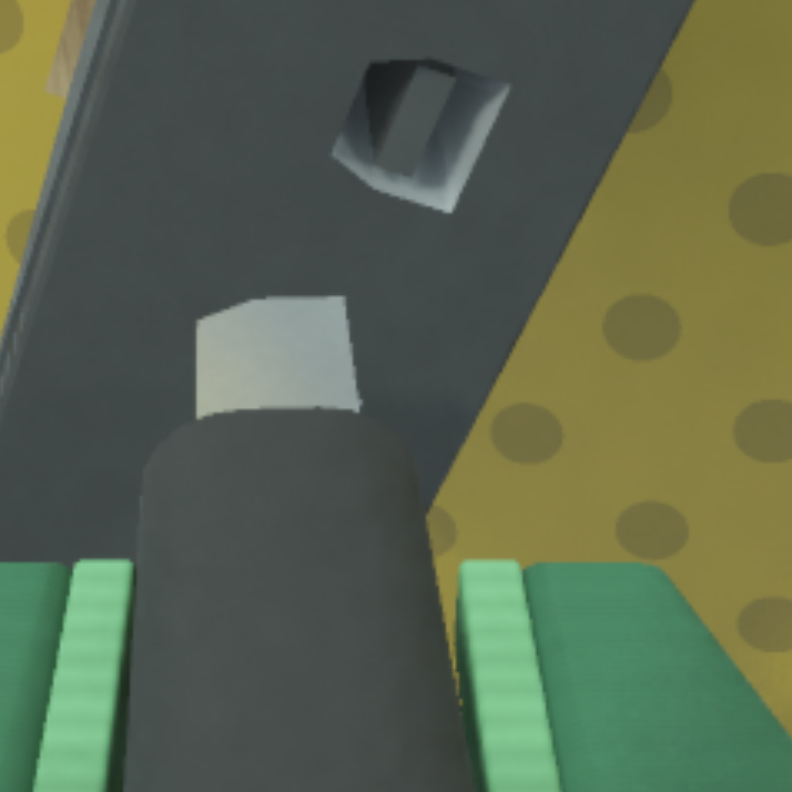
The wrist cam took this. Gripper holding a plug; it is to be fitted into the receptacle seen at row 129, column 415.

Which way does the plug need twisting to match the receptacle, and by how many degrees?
Clockwise, 19.7°
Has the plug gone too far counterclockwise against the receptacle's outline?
Yes
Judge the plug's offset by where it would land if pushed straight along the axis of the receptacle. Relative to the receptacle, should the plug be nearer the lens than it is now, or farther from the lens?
Nearer
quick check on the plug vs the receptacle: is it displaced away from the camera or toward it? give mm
away from the camera, 8 mm
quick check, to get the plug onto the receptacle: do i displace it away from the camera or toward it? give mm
toward the camera, 8 mm
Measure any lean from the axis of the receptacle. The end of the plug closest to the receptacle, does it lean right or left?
It leans left.
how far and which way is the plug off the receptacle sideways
8 mm left
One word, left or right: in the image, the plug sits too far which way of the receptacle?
left
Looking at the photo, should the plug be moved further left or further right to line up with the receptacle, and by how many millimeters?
Further right, 8 mm
